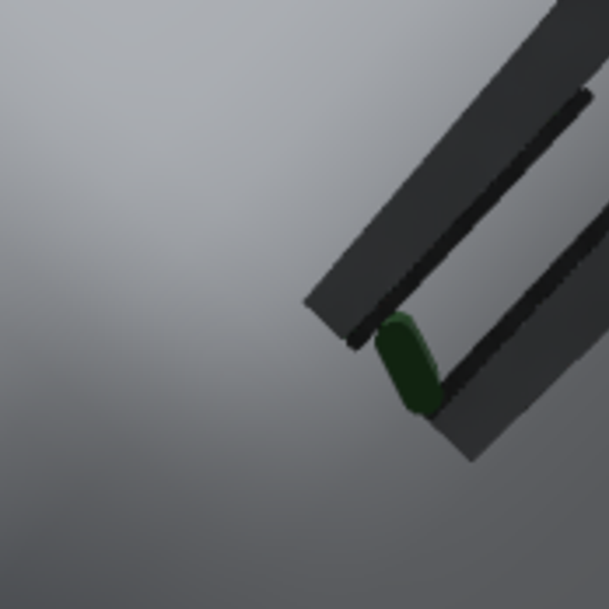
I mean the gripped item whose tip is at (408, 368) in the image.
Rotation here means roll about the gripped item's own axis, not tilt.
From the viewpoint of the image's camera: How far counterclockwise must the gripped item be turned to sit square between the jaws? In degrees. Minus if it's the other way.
19.9
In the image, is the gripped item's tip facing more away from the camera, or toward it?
toward
